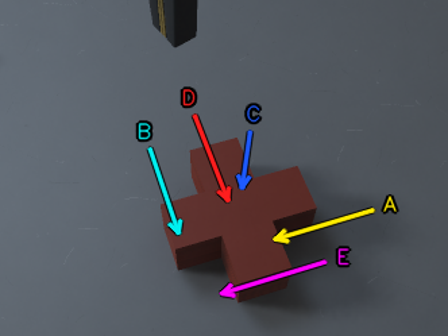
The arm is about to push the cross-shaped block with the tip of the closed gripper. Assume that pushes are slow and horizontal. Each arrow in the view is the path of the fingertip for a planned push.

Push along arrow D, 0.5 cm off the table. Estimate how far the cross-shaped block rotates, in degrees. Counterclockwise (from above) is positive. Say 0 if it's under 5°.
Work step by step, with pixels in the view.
The push goes from (195, 116) to (227, 199).
In the view, it goes mostly down.
The center of mass is at (237, 218). Projected to the push's height, it's at (237, 225).
The push's line passes through the center of mass.
Pushing down, through the center of mass, slides it with almost no turn.
Answer: 0
